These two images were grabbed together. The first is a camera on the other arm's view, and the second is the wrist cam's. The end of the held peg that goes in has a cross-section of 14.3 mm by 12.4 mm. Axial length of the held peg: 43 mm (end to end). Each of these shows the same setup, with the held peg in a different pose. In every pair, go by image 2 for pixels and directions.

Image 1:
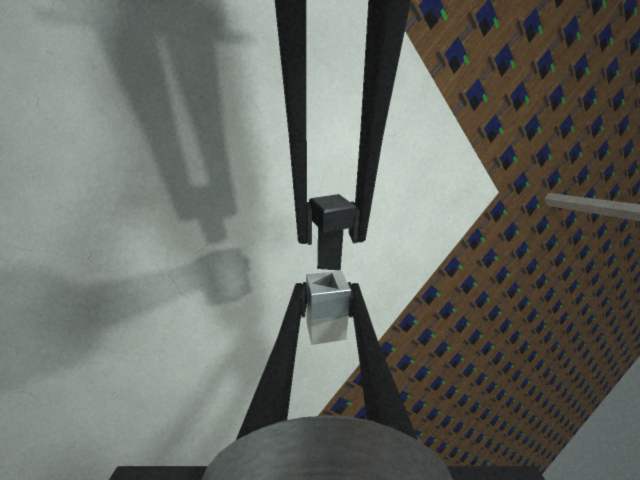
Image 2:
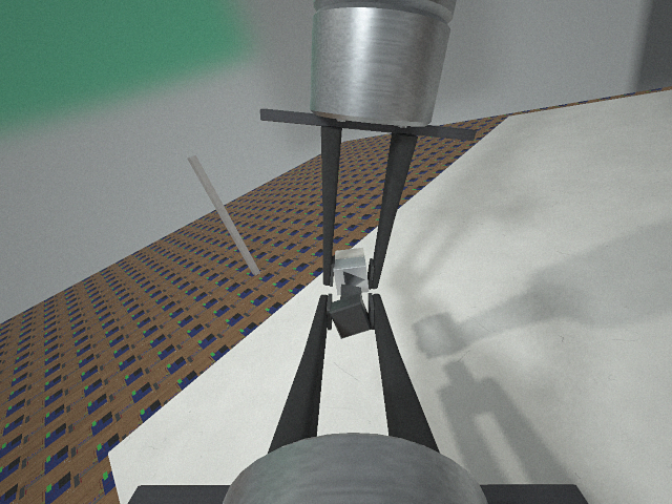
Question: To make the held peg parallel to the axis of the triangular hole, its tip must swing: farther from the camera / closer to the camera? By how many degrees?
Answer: closer, 2 degrees

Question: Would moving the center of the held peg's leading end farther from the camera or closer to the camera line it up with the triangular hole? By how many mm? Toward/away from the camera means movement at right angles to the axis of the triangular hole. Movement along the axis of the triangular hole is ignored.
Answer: closer, 3.2 mm

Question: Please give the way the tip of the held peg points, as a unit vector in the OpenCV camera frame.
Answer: [0.01, -0.33, 0.94]

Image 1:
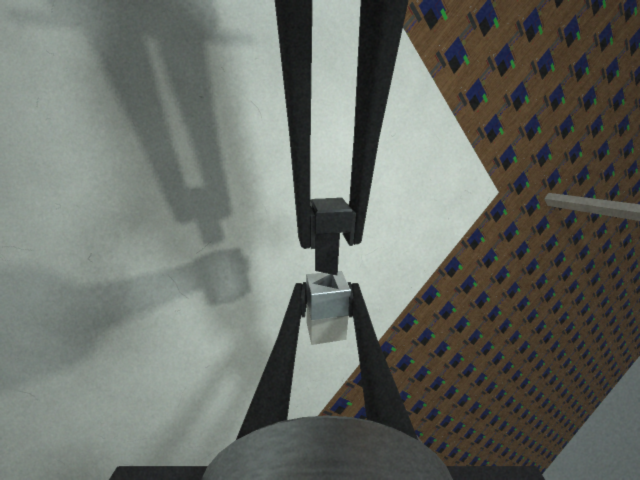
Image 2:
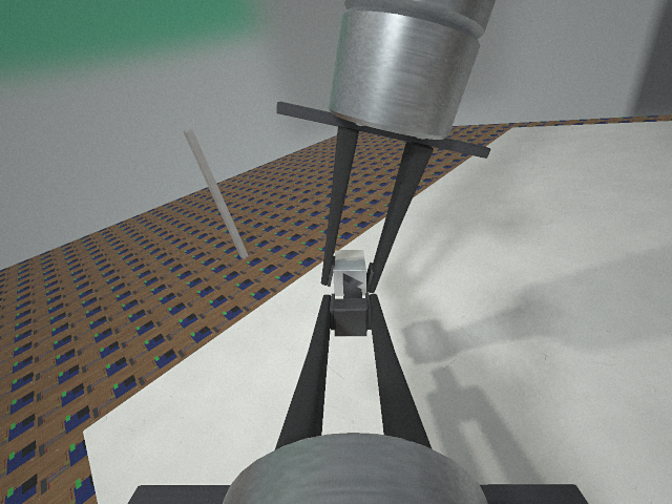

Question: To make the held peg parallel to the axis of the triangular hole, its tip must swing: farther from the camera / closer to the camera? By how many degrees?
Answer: 0 degrees

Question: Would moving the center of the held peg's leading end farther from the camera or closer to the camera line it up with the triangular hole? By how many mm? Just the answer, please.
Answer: 0.0 mm

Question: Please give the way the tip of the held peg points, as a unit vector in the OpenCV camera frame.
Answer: [0.01, -0.39, 0.92]
